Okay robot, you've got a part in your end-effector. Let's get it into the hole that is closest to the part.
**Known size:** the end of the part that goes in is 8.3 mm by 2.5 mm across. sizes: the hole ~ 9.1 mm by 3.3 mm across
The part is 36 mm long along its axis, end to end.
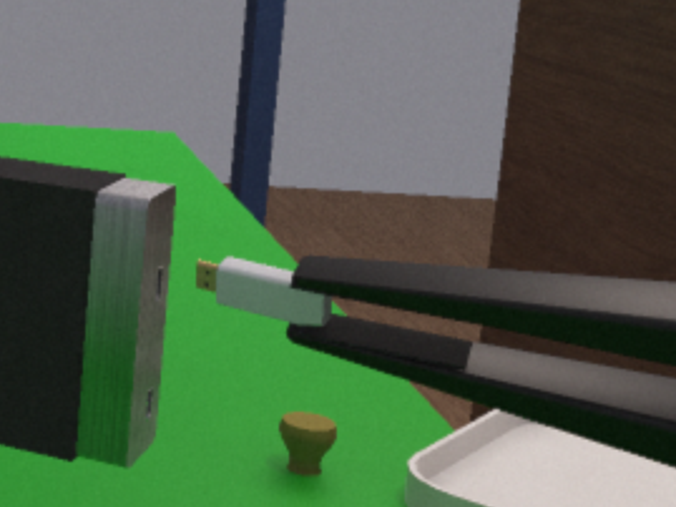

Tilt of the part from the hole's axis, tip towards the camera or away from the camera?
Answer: away
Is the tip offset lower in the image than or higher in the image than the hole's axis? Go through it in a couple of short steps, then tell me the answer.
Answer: Tip at (197,273), hole at (159,284)
Gap along the axis ≈ 9.9 mm
Pushed straight in, it lands at (162,268)
Its miss has a component of 16.8 px up in the image
Scale that way ≈ 3.64 px/mm
Offset = 16.8 / 3.64 = 4.6 mm
So: higher
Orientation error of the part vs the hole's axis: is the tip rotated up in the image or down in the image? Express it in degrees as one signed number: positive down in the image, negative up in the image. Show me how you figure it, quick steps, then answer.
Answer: Tip at (197,273)
30 mm back along its center line: (305,300)
If it were straight, that would be at (310,293)
The difference has a component of 8.4 px down in the image
At about 3.82 px/mm, that's 8.4 / 3.82 = 2.2 mm
Its rear end leans asin(2.2 / 30) = 4° that way, so its tip points up in the image
So: -4
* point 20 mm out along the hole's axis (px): (231,297)
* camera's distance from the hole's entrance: 42.1 cm
